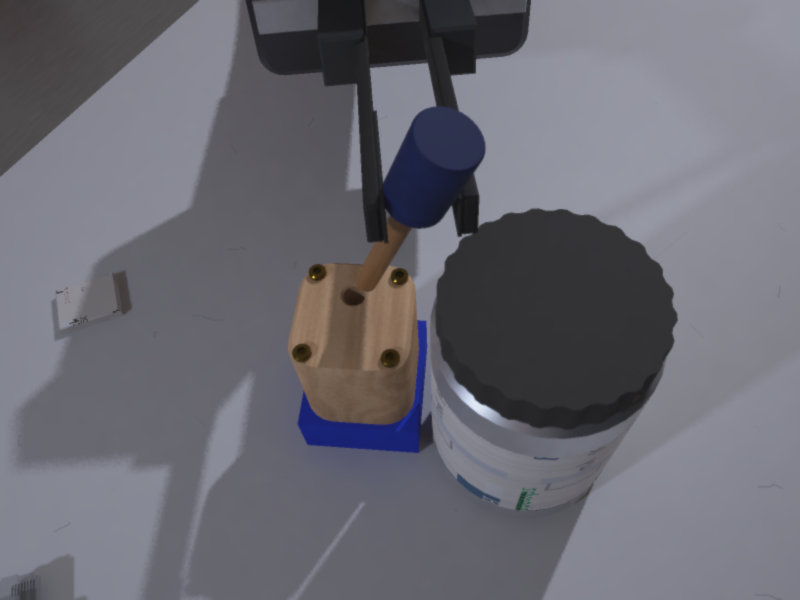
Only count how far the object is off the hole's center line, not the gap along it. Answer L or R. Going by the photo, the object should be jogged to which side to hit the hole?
L
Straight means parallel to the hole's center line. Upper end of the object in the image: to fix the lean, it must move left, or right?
left
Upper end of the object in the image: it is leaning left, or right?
right
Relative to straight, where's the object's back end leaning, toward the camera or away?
It's leaning toward the camera.
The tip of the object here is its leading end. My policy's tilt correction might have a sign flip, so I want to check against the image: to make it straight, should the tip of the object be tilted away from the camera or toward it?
The tip should be tilted toward the camera.
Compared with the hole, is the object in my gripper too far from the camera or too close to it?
It's too close to the camera.
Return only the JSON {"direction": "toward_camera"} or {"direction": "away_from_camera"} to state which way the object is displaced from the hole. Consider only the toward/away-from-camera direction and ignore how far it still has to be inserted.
{"direction": "toward_camera"}
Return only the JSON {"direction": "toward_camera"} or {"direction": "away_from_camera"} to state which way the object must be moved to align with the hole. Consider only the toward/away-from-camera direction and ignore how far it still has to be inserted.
{"direction": "away_from_camera"}
